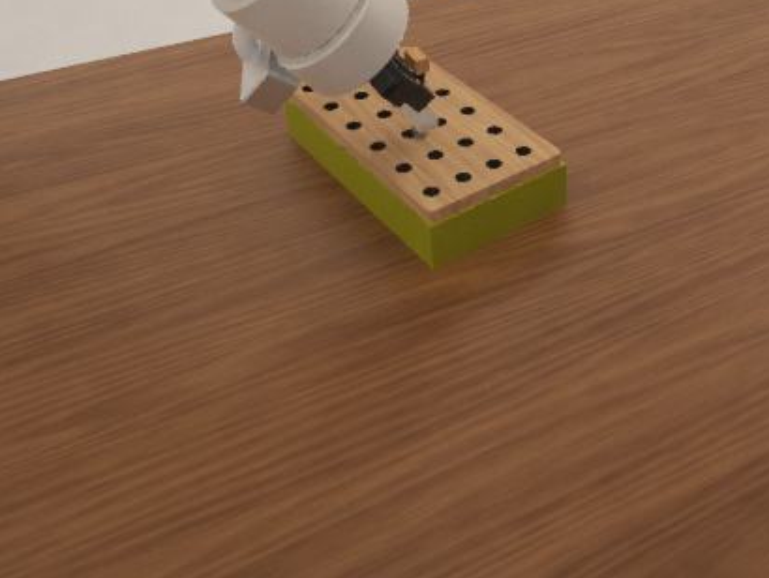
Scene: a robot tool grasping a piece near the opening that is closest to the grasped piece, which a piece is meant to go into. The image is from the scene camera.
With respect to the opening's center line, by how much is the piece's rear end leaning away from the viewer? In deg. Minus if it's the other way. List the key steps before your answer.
If it were straight, the piece would be seen about 57° from end-on
It's seen about 54° from end-on
Its rear end leans 57 - 54 = 3° toward the viewer, so its tip points away from the viewer
Answer: -3
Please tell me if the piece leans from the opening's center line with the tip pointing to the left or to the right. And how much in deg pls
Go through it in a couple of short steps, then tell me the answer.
Tip at (420, 136)
50 mm back along its center line: (417, 76)
If it were straight, that would be at (414, 75)
The difference has a component of 2.5 px to the right
At about 1.48 px/mm, that's 2.5 / 1.48 = 1.7 mm
Its rear end leans asin(1.7 / 50) = 2° that way, so its tip points to the left
Answer: left, 2 degrees
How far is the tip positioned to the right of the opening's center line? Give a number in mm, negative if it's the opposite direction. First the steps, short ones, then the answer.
Tip at (420, 136), opening at (409, 133)
Gap along the axis ≈ 0.5 mm
Pushed straight in, it lands at (420, 136)
Its miss has a component of 10.6 px to the right
Scale that way ≈ 1.42 px/mm
Offset = 10.6 / 1.42 = 7.5 mm
Answer: 7.5
